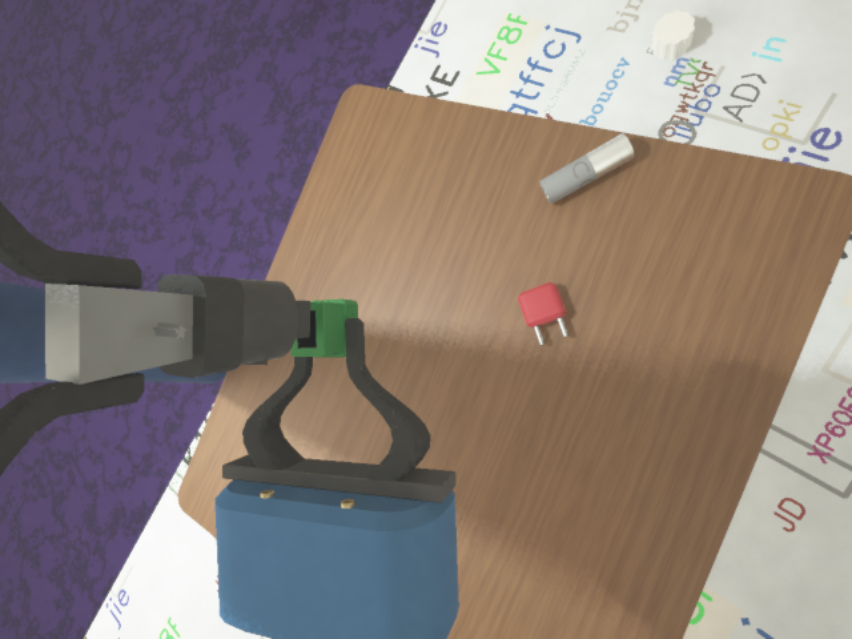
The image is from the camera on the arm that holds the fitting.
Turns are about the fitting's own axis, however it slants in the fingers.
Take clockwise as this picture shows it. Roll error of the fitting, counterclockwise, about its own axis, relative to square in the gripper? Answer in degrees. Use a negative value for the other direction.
-5

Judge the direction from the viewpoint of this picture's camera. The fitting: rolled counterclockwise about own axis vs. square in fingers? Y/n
no

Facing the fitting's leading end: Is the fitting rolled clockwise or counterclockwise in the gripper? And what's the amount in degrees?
5 degrees counterclockwise

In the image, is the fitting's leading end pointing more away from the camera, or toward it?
away

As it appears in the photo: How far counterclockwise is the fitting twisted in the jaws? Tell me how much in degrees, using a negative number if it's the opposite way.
-5
